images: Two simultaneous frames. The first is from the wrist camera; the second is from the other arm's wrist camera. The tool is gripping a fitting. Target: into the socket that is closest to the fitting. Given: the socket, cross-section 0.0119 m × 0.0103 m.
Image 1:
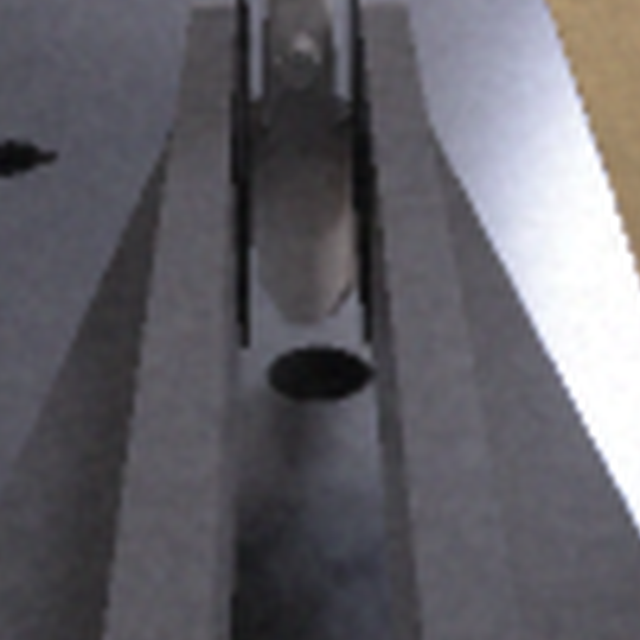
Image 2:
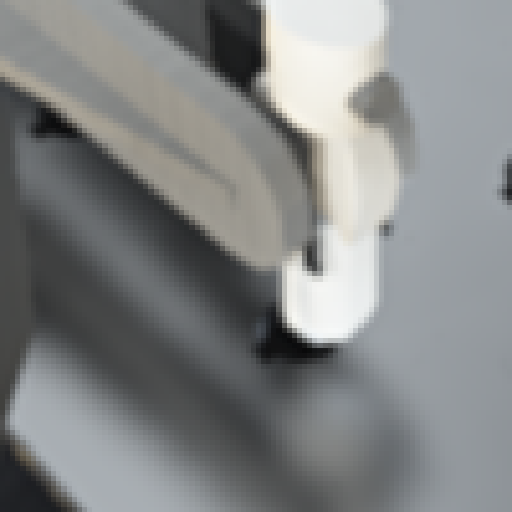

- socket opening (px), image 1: [318, 374]
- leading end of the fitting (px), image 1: [303, 315]
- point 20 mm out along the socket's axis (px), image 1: [315, 197]
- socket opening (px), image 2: [301, 329]
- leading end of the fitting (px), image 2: [335, 326]
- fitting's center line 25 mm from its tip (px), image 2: [331, 181]
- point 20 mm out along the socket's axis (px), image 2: [295, 216]
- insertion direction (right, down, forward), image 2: [0.00, 0.73, 0.69]
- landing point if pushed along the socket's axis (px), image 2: [336, 347]
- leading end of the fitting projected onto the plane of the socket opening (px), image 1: [304, 347]
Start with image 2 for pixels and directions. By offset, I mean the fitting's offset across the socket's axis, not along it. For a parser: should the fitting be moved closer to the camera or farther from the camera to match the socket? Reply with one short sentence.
It should be moved farther from the camera.
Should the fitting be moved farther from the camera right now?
Yes
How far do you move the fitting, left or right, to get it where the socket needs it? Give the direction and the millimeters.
4 mm left
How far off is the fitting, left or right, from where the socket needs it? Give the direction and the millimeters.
4 mm right
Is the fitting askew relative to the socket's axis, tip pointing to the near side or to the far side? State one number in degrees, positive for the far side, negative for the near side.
0.0
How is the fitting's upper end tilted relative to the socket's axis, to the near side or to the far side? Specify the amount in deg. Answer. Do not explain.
0.0°
